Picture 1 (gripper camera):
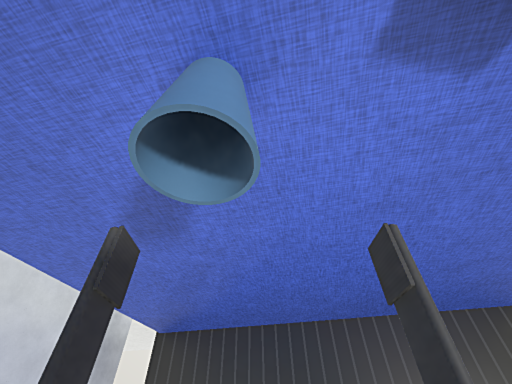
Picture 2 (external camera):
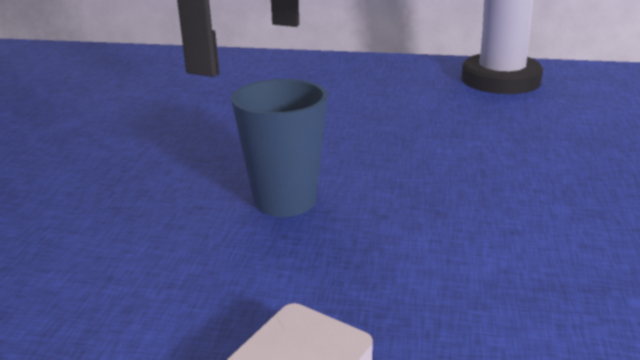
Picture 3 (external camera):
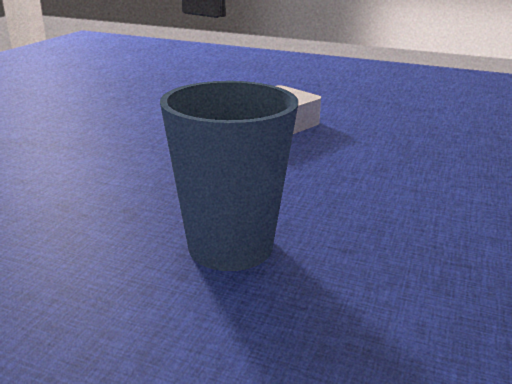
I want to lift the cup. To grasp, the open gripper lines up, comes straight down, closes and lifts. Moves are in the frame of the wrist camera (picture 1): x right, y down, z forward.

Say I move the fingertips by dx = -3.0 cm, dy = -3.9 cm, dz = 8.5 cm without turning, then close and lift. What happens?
It slips out as the fingers close.

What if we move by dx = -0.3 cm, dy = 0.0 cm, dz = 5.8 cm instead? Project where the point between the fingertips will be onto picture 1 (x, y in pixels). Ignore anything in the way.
(251, 221)

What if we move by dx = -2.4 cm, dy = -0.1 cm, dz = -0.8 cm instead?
(195, 237)

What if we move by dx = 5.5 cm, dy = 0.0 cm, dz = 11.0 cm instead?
(316, 214)

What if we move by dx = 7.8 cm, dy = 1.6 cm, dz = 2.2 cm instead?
(401, 260)

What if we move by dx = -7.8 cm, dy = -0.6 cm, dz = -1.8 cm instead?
(43, 229)

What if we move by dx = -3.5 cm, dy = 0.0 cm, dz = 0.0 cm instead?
(174, 237)

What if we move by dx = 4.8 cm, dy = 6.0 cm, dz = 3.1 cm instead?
(338, 333)
